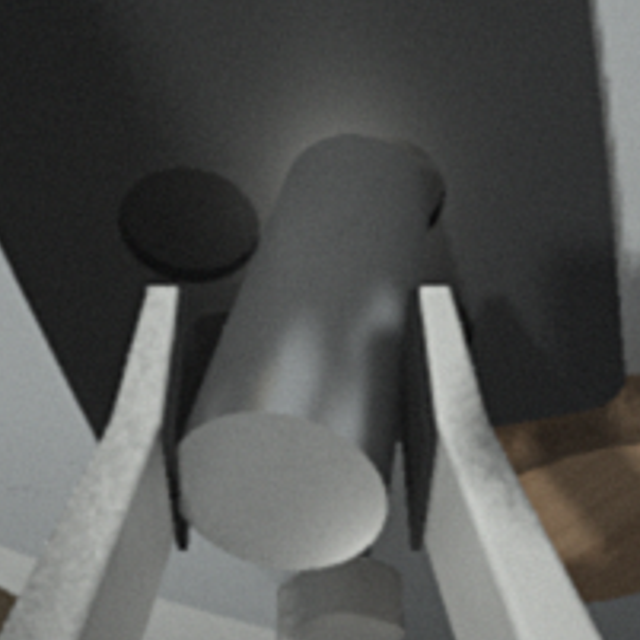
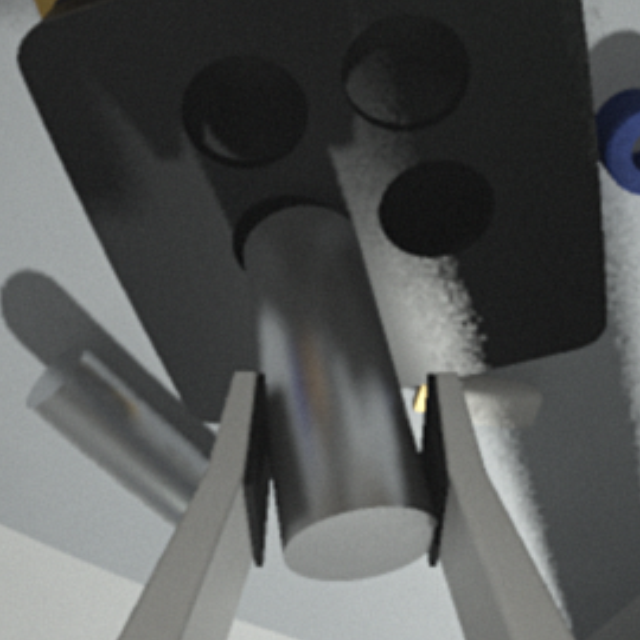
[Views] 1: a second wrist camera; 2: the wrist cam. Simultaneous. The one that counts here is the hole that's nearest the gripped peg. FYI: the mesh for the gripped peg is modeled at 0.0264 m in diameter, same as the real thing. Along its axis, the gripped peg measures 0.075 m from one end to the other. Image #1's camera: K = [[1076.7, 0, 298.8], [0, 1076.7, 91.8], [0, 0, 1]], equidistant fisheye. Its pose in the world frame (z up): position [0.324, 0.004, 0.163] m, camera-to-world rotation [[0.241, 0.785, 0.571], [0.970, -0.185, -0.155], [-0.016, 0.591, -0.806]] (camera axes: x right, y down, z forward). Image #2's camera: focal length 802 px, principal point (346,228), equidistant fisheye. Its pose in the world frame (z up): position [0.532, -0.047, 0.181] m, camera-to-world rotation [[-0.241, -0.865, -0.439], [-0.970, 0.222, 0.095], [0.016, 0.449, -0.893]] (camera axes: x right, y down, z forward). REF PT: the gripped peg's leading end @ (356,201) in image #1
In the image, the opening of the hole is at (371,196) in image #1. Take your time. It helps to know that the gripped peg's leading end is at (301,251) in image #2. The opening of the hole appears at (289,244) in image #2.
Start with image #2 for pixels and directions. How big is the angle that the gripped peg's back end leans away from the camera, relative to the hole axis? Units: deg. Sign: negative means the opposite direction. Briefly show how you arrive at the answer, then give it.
If it were straight, the gripped peg would be seen about 35° from end-on
It's seen about 42° from end-on
Its back end leans 42 - 35 = 7° further from the camera, so its leading end points nearer to the camera
Answer: 7
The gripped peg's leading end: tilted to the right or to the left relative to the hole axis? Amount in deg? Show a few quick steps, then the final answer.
Leading end at (301,251)
50 mm back along its center line: (337,429)
If it were straight, that would be at (302,413)
The difference has a component of 36.2 px to the right
At about 5.55 px/mm, that's 36.2 / 5.55 = 6.5 mm
Its back end leans asin(6.5 / 50) = 7° that way, so its leading end points to the left
Answer: left, 7°
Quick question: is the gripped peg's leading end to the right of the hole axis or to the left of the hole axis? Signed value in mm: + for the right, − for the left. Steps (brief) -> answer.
Leading end at (301,251), hole at (289,244)
Gap along the axis ≈ 2.3 mm
Pushed straight in, it lands at (301,245)
Its miss has a component of 11.9 px to the right
Scale that way ≈ 4.38 px/mm
Offset = 11.9 / 4.38 = 2.7 mm
Answer: 2.7
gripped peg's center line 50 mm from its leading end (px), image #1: (310,372)
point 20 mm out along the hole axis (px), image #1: (372,265)
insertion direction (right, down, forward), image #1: [0.05, -0.49, 0.87]
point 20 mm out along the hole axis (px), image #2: (288,298)
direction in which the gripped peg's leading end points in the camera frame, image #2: [-0.17, -0.64, 0.75]
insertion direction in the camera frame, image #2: [-0.05, -0.56, 0.83]
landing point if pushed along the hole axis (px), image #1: (356,193)
